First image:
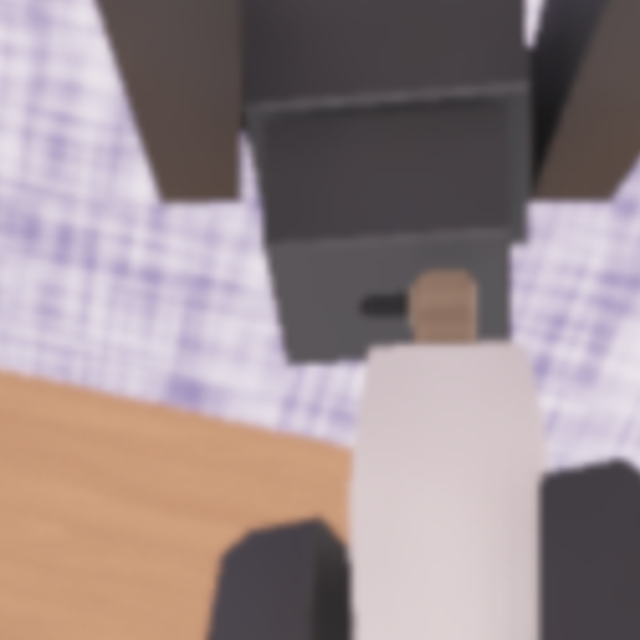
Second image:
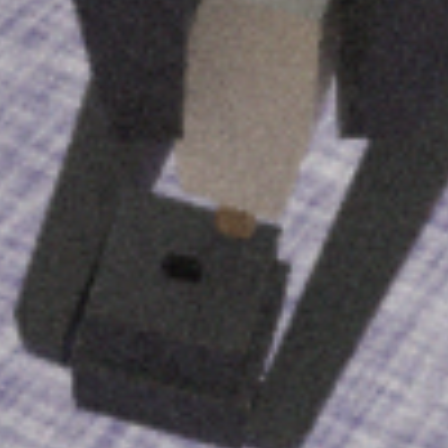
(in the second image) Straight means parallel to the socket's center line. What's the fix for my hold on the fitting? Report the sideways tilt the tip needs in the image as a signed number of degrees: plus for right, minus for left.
1.9°
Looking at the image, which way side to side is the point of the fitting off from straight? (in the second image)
Left
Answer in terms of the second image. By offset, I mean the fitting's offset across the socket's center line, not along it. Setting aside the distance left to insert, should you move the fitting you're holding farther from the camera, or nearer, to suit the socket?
Nearer
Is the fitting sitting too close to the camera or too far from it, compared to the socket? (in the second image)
Too far
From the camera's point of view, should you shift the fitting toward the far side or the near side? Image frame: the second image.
The near side
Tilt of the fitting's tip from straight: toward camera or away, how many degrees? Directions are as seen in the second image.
Toward, 7.8°
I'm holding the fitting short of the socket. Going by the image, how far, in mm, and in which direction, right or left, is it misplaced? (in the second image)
4.5 mm, right
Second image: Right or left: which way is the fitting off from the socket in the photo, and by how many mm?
Right, 4.5 mm
